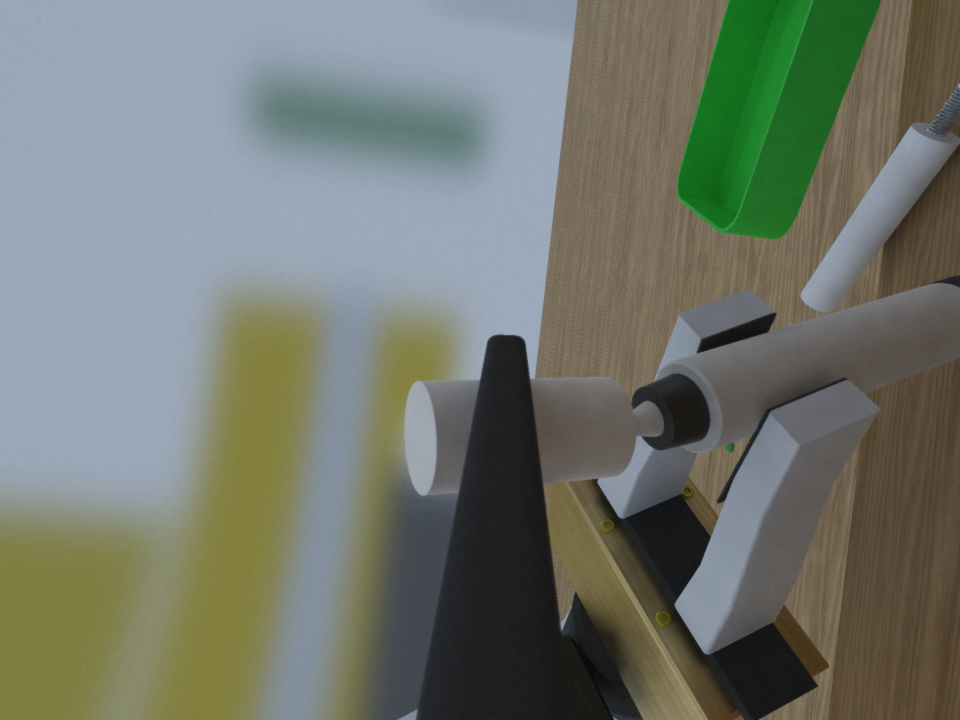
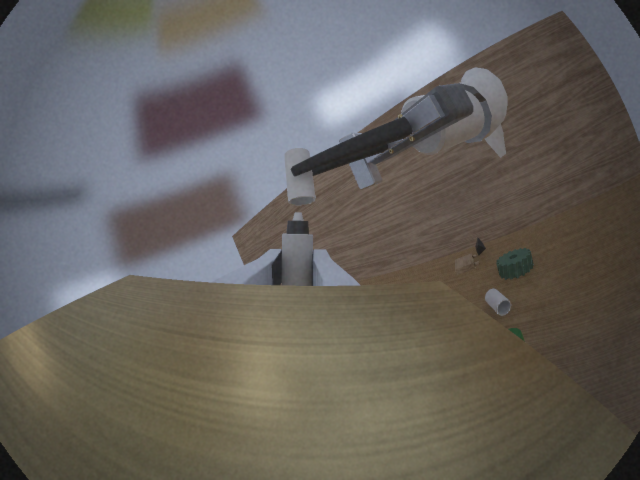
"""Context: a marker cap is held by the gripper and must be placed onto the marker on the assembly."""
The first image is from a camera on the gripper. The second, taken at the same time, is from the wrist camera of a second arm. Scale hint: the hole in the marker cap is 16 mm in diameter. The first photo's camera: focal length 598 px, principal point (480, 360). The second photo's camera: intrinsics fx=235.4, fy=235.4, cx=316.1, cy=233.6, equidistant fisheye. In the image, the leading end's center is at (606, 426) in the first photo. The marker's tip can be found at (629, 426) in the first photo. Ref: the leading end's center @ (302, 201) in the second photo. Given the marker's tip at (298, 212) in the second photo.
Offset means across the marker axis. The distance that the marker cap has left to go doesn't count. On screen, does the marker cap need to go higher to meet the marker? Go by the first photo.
No
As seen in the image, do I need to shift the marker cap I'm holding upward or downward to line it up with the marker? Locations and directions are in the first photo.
downward
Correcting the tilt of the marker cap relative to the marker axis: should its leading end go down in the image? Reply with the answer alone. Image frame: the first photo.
no
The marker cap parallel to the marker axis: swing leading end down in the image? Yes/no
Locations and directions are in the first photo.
no
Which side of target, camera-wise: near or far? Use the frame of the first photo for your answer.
Near.
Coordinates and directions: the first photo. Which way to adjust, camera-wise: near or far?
Far.
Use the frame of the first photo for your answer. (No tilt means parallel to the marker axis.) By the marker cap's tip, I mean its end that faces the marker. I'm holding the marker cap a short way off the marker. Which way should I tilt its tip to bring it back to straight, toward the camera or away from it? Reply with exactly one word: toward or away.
toward
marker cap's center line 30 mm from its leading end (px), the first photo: (457, 435)
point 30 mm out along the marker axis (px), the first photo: (496, 470)
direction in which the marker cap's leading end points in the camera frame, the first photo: [0.93, -0.01, 0.38]
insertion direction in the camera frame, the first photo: [0.91, -0.24, 0.34]
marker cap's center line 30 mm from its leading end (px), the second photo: (297, 162)
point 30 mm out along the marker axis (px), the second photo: (299, 168)
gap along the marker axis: 9 mm
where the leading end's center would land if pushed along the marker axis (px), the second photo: (301, 213)
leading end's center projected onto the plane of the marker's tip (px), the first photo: (643, 414)
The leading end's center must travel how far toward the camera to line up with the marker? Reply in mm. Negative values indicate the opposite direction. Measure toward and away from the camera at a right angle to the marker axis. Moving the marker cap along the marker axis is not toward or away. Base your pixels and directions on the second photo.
+6
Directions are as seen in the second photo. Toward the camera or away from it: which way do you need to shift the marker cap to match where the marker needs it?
Toward
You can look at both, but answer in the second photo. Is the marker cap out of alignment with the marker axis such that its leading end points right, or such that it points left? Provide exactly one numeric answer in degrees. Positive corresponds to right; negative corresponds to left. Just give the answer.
+8
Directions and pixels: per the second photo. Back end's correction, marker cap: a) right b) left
a
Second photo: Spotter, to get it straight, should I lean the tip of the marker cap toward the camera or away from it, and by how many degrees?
Away from the camera, 11°
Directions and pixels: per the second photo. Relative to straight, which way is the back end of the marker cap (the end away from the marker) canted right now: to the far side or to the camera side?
Far side
